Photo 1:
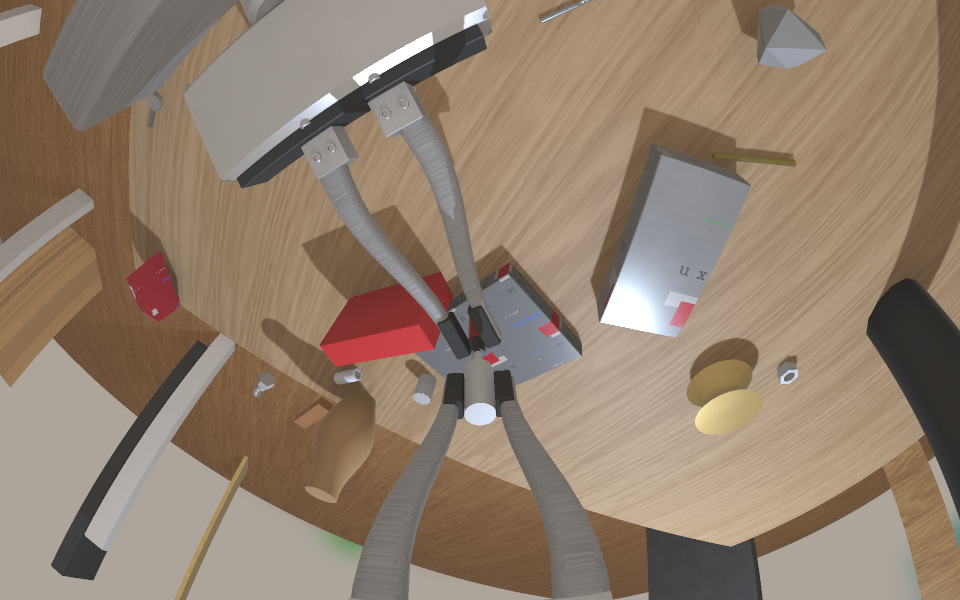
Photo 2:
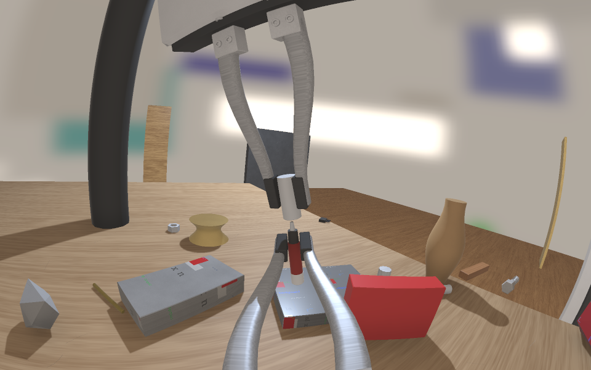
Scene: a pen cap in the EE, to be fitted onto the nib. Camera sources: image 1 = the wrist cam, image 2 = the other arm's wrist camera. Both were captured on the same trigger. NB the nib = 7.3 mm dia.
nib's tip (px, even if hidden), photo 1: (478, 362)
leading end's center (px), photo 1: (478, 369)
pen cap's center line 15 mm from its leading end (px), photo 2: (289, 195)
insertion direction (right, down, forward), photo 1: [-0.02, -0.54, 0.84]
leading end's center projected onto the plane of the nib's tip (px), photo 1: (478, 365)
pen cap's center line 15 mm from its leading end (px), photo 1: (479, 392)

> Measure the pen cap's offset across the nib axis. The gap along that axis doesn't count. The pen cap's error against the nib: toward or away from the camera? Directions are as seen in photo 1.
Away

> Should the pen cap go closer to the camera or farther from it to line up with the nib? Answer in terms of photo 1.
Closer
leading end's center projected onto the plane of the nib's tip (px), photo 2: (292, 221)
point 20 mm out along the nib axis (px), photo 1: (478, 395)
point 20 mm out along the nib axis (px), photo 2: (288, 192)
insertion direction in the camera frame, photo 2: [0.09, 0.98, 0.15]
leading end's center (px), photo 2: (292, 217)
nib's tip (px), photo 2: (291, 221)

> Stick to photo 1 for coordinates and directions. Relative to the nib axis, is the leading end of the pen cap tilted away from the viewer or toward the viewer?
away

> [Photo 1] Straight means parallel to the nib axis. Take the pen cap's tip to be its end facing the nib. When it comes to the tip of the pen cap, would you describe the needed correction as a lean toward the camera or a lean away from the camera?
Toward
